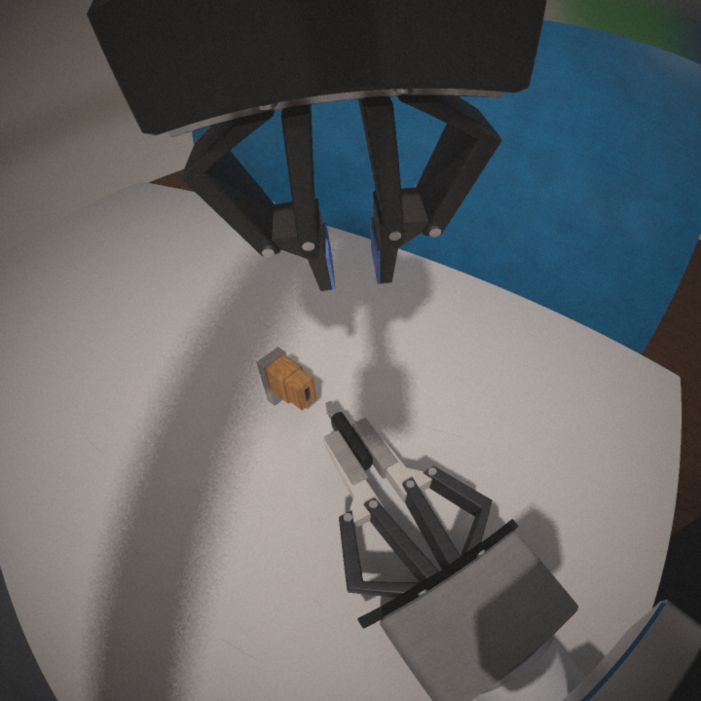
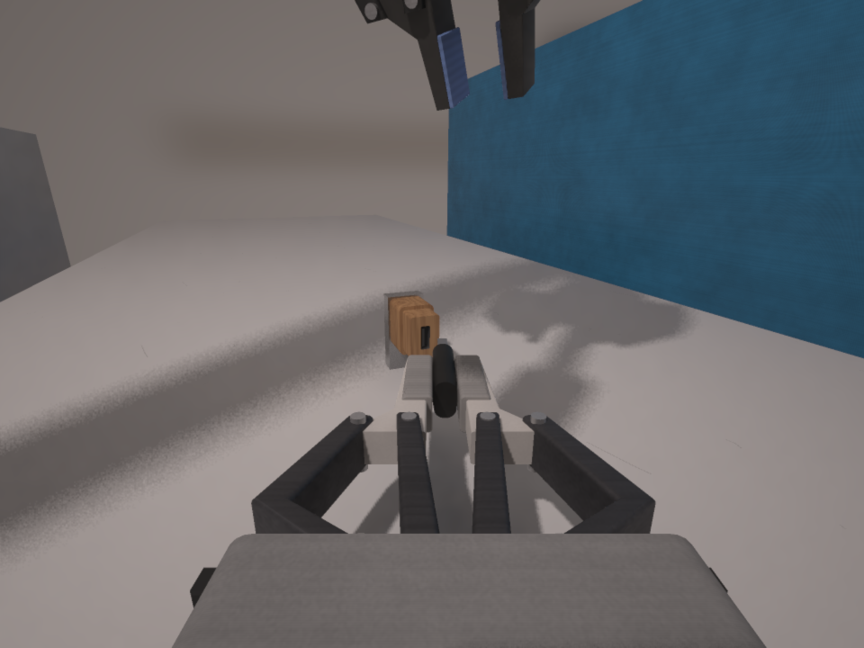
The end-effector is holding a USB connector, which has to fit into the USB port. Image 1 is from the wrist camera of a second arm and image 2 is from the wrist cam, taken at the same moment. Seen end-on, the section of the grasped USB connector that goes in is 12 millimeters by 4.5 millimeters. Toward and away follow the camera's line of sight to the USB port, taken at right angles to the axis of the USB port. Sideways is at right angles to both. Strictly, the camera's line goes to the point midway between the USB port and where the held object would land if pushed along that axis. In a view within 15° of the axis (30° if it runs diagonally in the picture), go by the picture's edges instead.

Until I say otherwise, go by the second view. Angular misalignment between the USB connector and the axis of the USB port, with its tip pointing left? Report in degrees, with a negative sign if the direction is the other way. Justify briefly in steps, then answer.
Tip at (442, 350)
50 mm back along its center line: (445, 400)
If it were straight, that would be at (494, 397)
The difference has a component of 45.7 px left
At about 2.52 px/mm, that's 45.7 / 2.52 = 18.1 mm
Its tail end leans asin(18.1 / 50) = 21° that way, so its tip points right
=> -21

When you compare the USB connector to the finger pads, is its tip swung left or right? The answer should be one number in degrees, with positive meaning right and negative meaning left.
0
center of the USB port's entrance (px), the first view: (307, 394)
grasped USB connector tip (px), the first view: (328, 407)
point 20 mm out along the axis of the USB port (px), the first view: (328, 409)
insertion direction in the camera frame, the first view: [-0.76, -0.42, 0.49]
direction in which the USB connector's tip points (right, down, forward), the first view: [-0.47, -0.57, 0.67]
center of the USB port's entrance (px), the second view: (425, 337)
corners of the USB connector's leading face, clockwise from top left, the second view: (437, 338), (447, 338), (446, 361), (437, 361)
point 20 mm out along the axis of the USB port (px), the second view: (440, 351)
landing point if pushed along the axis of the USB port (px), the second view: (427, 337)
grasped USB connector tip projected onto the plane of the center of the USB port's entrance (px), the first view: (309, 393)
